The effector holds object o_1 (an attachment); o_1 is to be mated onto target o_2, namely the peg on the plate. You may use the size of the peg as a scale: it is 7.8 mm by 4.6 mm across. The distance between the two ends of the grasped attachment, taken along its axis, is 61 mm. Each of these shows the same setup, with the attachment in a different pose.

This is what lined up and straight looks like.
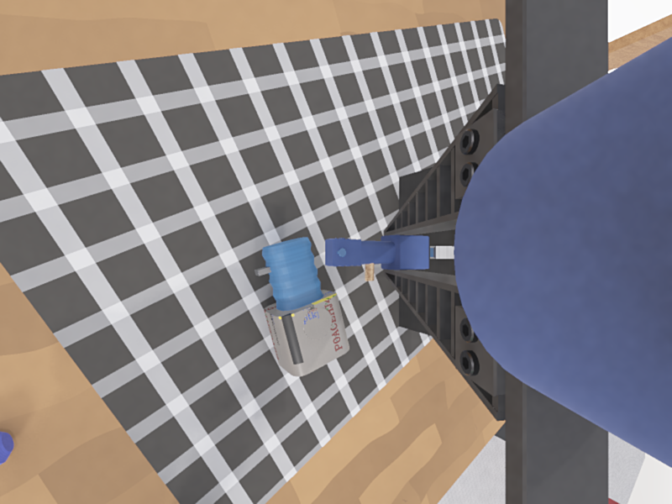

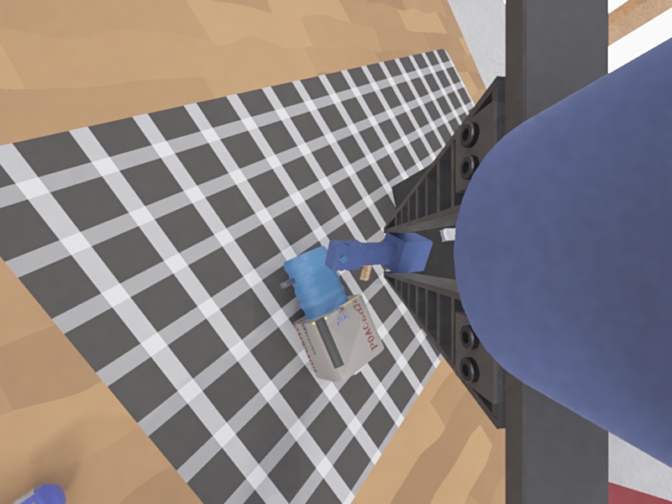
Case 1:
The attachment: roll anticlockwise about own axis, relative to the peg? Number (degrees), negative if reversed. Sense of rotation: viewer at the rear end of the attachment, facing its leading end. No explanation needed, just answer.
-36
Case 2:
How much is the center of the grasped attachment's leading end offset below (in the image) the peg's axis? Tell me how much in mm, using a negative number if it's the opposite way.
8.6

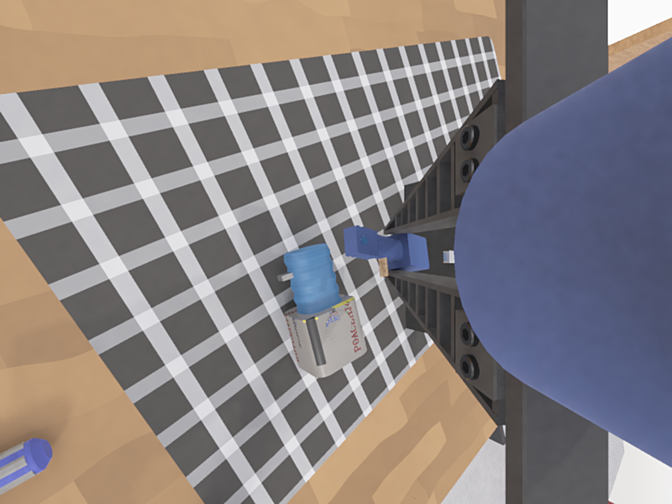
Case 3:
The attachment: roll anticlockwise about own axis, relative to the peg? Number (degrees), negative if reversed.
10
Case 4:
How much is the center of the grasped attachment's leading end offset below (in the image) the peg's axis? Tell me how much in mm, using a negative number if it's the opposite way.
-1.2

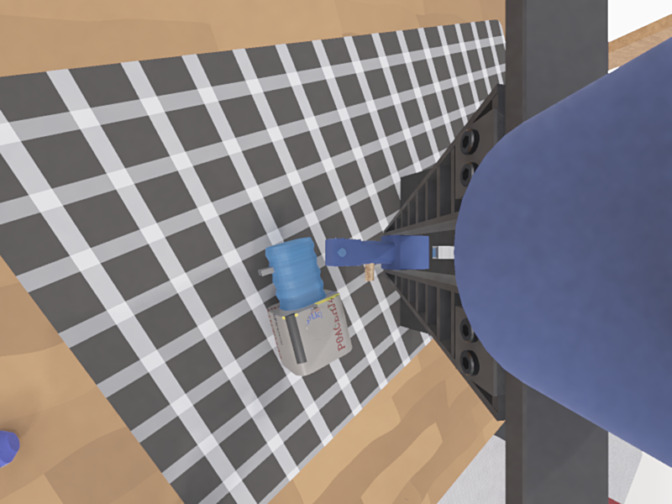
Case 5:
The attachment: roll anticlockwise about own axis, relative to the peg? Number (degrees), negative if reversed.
0
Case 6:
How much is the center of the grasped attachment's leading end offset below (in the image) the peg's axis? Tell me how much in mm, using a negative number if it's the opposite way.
0.0

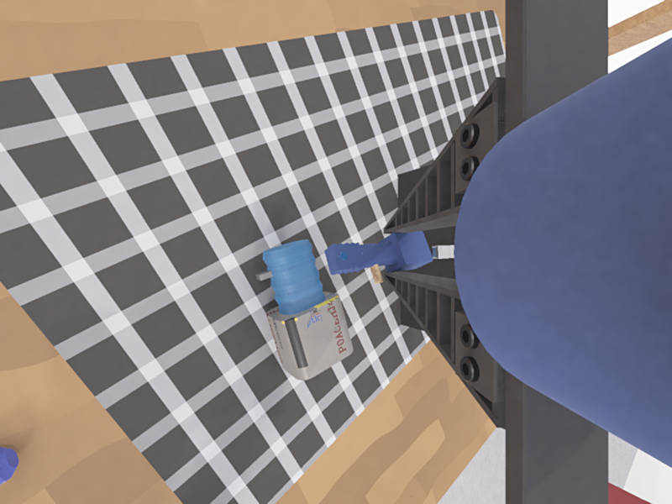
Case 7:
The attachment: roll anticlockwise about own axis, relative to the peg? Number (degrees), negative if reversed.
21
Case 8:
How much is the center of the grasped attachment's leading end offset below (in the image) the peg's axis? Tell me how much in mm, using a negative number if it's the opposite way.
-1.7

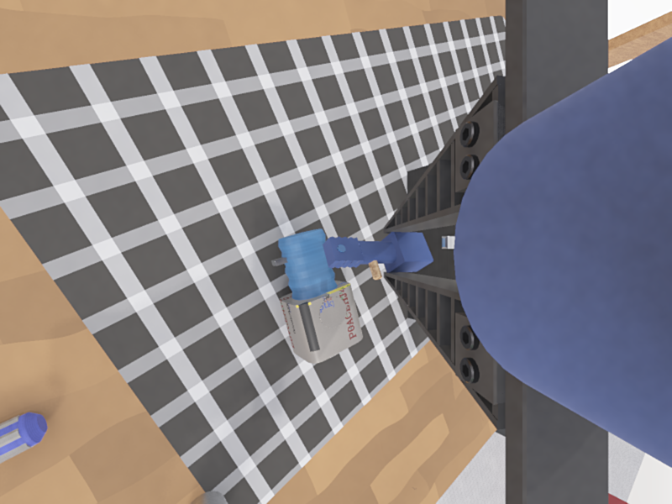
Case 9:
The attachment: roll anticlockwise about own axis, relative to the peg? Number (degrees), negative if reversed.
28
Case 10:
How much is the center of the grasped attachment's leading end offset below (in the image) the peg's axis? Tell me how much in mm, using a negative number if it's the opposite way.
6.1

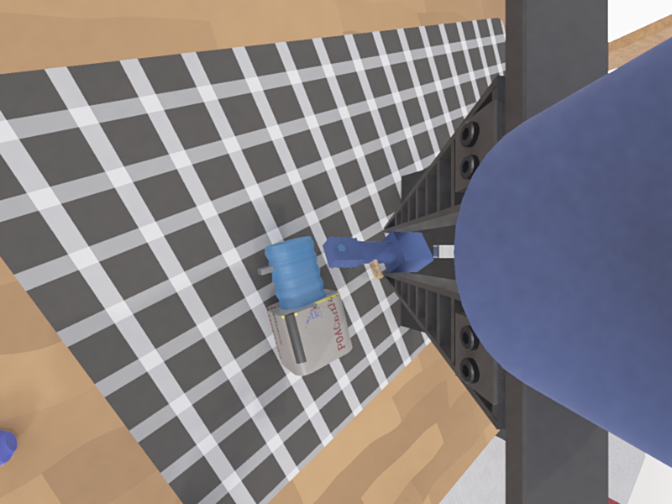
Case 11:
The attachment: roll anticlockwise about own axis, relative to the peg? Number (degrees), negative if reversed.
31
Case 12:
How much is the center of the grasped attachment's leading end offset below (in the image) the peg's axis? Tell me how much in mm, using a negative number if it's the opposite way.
0.5

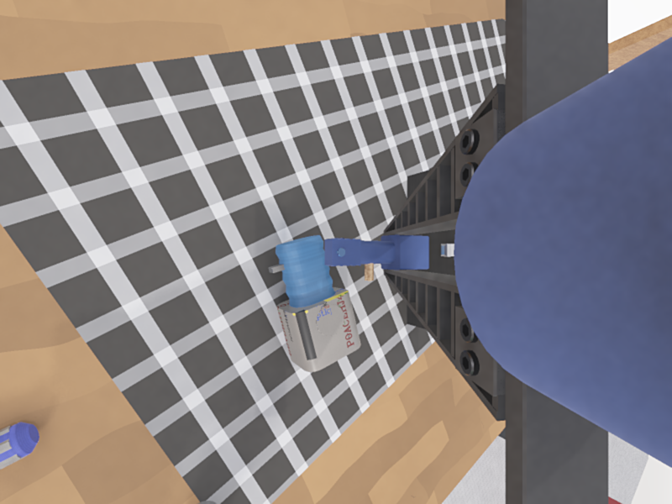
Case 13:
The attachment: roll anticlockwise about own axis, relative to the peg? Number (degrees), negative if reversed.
0
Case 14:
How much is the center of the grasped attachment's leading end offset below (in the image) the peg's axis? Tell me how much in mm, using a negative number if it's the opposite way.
1.5
